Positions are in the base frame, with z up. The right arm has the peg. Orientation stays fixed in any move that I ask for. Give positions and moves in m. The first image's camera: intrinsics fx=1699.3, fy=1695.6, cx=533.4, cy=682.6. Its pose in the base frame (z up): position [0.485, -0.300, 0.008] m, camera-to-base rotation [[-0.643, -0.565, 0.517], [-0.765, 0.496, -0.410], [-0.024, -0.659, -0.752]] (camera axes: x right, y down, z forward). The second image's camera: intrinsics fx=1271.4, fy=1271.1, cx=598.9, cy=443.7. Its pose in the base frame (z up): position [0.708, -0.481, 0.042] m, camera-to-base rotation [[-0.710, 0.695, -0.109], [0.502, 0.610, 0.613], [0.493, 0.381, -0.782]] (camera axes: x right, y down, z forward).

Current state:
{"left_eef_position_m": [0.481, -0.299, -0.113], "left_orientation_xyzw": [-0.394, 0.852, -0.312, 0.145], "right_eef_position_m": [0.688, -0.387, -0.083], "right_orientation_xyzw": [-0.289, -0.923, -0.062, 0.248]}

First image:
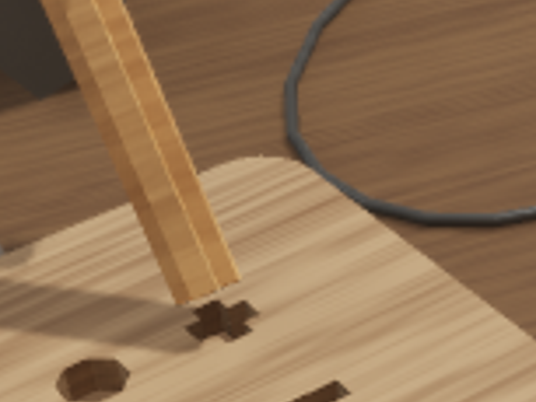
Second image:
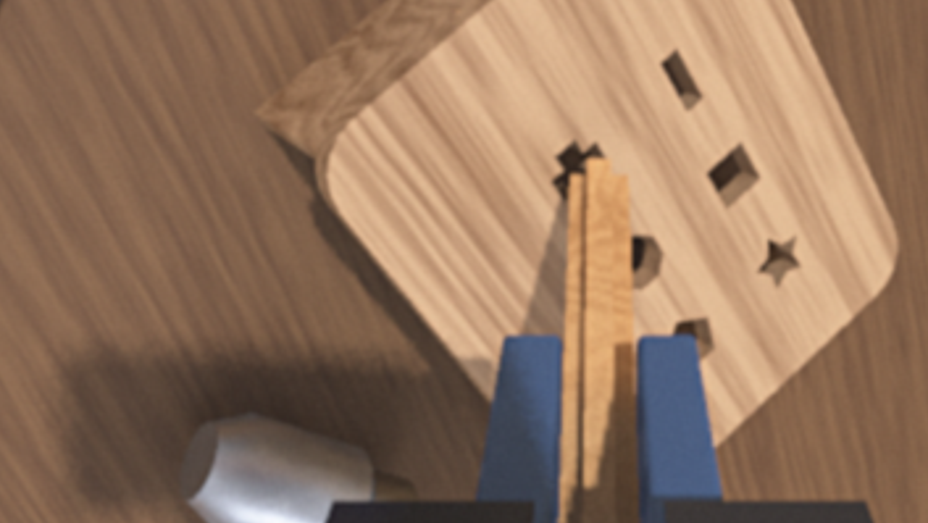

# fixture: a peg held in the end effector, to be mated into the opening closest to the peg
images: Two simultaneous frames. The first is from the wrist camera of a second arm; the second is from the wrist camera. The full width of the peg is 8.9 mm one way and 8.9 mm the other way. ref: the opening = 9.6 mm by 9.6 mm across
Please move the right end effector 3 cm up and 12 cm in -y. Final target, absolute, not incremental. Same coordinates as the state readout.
[0.688, -0.507, -0.053]
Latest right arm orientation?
[-0.289, -0.923, -0.062, 0.248]
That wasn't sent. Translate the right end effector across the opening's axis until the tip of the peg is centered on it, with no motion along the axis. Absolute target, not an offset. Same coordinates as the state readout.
[0.688, -0.388, -0.083]
